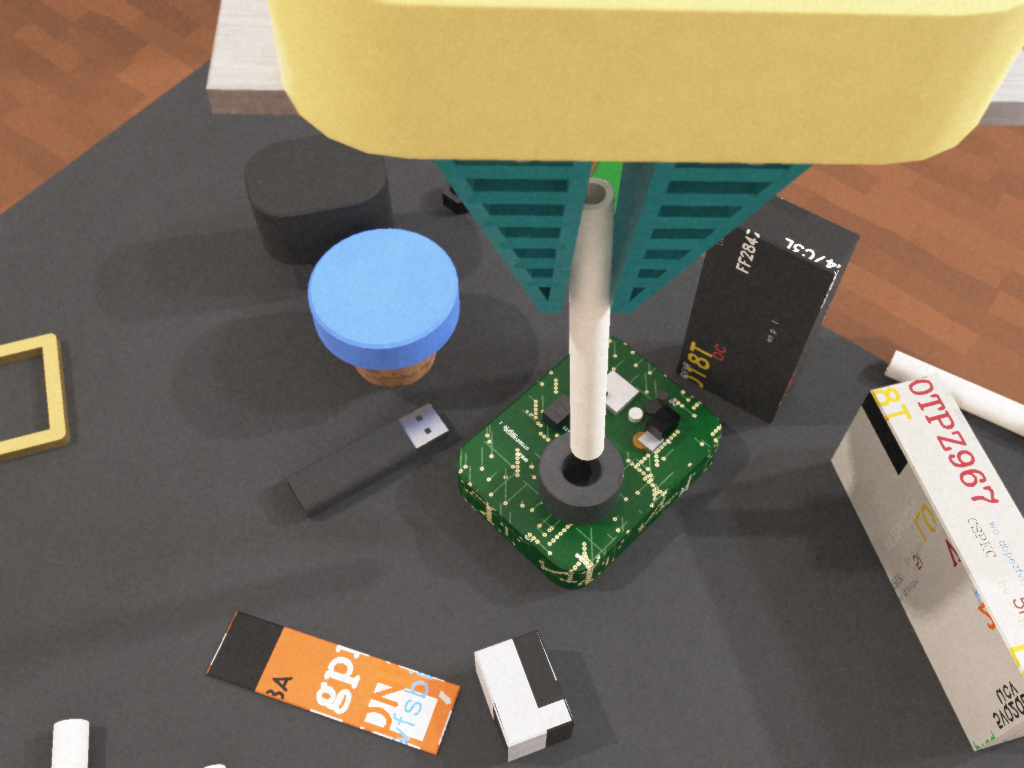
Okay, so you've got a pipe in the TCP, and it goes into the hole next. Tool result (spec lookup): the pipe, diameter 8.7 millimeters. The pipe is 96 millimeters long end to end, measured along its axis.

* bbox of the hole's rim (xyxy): [561, 449, 601, 485]
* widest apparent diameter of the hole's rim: 40 px
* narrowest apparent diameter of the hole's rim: 35 px
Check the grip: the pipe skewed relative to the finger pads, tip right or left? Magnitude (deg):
right, 6 degrees
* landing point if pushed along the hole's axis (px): x=582, y=478
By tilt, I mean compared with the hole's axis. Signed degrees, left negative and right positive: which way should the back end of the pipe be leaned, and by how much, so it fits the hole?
+3°
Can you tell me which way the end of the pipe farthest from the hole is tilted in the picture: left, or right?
Left
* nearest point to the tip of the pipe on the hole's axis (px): x=585, y=433
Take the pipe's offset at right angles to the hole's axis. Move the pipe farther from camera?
Yes
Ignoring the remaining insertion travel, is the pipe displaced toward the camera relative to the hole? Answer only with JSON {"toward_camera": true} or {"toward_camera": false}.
{"toward_camera": true}
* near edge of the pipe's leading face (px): x=585, y=460
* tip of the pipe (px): x=587, y=445
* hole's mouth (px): x=581, y=467
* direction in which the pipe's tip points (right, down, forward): [0.05, 0.54, 0.84]
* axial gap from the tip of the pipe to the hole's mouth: 19.4 mm
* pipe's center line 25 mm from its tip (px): x=588, y=395
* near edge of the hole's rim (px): x=579, y=484
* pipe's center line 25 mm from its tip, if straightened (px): x=593, y=396
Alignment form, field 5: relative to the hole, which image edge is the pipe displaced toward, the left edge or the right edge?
Right edge
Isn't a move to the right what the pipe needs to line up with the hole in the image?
No
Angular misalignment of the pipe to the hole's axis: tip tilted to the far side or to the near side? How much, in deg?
0 degrees
